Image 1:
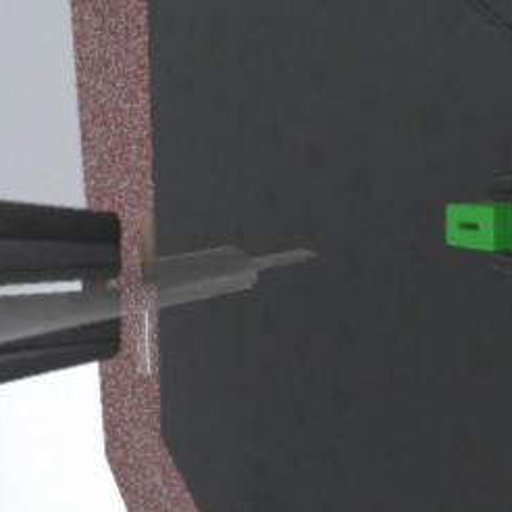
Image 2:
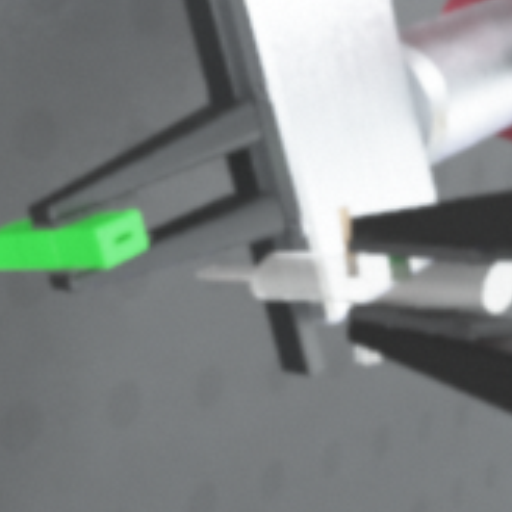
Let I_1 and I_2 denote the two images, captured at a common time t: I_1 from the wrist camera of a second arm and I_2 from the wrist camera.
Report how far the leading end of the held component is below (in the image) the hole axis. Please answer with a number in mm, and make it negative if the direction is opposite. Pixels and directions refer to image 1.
+2.2

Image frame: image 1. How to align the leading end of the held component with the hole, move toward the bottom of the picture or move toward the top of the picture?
Up
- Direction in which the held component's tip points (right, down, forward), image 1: [0.77, -0.07, 0.63]

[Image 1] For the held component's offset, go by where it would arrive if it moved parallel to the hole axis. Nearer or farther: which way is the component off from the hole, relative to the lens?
Farther

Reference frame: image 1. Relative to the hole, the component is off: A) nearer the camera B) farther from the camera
B
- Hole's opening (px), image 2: [123, 238]

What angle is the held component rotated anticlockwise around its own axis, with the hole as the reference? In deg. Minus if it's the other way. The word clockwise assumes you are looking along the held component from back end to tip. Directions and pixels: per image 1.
-3
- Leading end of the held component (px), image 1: [308, 253]

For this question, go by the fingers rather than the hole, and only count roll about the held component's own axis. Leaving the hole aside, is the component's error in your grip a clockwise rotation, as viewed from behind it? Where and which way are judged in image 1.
No

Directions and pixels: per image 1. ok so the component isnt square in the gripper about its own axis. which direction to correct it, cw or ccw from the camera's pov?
cw
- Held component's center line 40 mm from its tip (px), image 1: [61, 300]
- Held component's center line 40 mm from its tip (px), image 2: [429, 280]
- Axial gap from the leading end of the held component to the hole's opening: 29.4 mm
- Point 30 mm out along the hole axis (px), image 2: [237, 231]
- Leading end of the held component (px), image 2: [204, 272]

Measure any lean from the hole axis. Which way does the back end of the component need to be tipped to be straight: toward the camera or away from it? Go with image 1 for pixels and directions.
The back end needs to be tipped away from the camera.

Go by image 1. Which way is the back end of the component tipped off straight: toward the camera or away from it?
The back end is tipped toward the camera.
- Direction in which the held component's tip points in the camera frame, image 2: [-0.74, 0.03, 0.67]
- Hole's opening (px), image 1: [467, 226]
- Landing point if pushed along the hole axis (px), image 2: [93, 273]

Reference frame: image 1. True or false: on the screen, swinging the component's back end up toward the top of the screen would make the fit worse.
False

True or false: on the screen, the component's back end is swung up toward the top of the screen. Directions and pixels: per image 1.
False
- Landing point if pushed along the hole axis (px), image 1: [431, 241]
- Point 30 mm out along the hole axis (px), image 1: [337, 237]

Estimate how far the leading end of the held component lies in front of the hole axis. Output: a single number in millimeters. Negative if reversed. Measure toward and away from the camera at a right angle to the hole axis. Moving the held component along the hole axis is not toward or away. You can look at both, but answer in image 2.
+8.2

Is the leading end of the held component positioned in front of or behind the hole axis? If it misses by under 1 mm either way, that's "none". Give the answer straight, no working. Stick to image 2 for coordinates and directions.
In front
